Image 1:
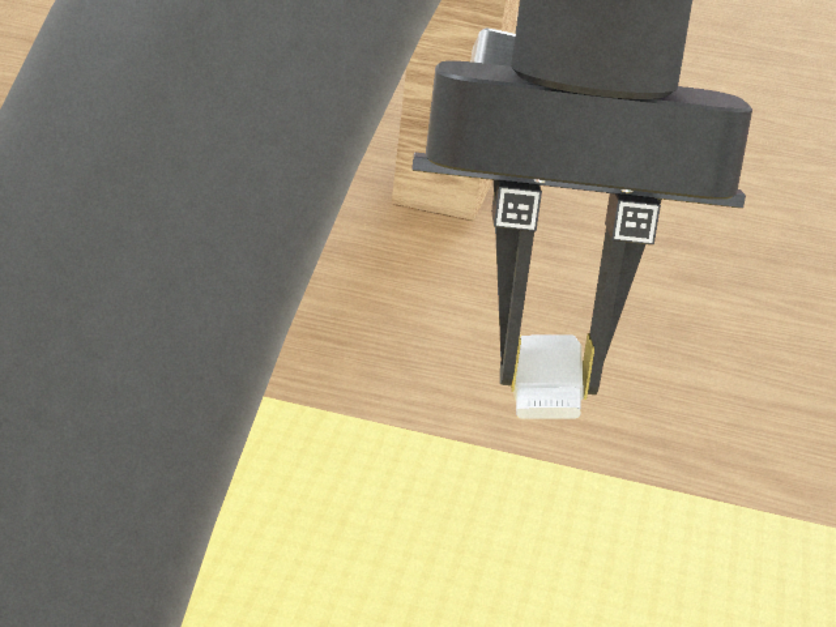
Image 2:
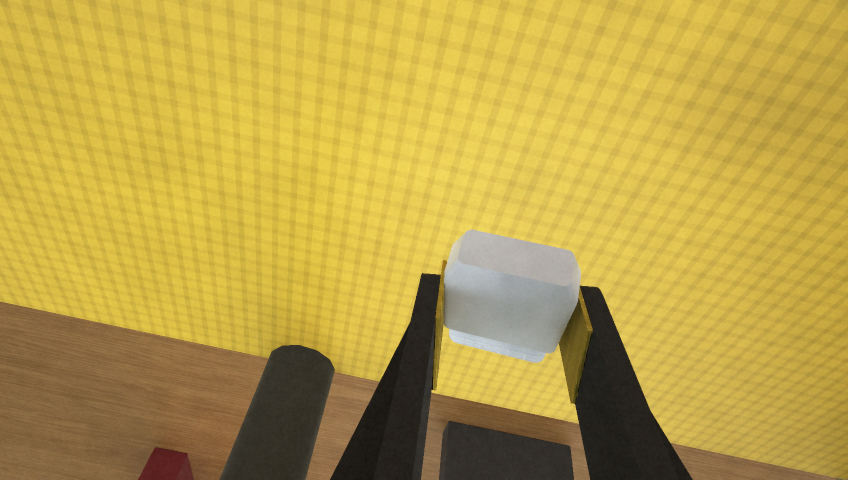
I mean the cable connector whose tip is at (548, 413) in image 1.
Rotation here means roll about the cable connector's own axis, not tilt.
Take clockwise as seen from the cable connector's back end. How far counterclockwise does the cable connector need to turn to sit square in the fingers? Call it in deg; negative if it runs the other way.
9.9

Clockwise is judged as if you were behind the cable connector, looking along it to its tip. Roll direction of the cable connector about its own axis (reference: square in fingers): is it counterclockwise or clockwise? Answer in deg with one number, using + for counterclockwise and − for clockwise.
-9.9

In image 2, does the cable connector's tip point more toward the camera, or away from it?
away
